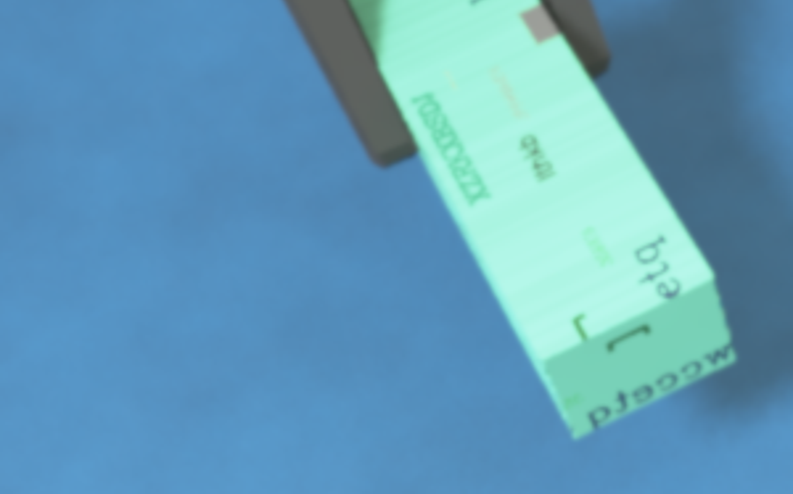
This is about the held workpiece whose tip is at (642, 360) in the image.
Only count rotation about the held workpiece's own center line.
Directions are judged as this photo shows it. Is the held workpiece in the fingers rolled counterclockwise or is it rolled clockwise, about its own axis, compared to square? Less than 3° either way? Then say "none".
counterclockwise

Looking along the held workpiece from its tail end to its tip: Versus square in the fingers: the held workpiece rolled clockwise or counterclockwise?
clockwise

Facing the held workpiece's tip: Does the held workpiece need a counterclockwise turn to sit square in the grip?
no

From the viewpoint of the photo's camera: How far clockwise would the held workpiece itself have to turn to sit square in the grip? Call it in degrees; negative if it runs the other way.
5
